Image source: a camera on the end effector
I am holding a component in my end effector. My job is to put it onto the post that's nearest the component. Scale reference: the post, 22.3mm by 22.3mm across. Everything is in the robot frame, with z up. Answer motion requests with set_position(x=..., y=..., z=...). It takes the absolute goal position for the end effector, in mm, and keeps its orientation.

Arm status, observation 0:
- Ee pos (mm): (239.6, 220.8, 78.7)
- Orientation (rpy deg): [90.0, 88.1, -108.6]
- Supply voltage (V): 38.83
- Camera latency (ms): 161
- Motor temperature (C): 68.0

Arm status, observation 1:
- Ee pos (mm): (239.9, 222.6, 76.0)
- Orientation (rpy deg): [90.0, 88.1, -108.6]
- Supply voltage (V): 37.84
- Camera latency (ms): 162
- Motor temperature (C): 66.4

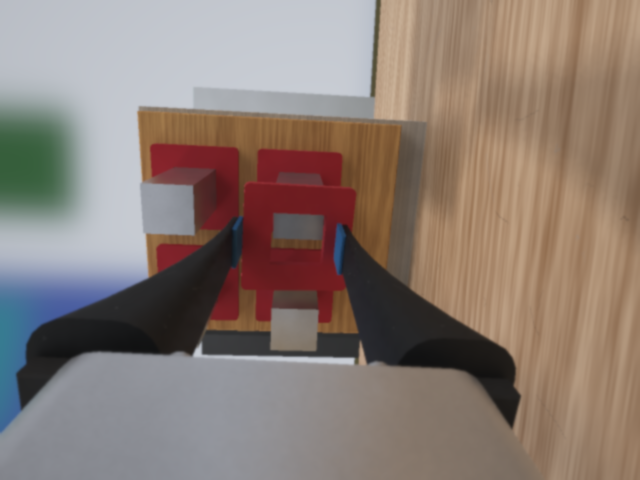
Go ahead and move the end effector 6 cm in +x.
set_position(x=299.9, y=222.6, z=76.0)
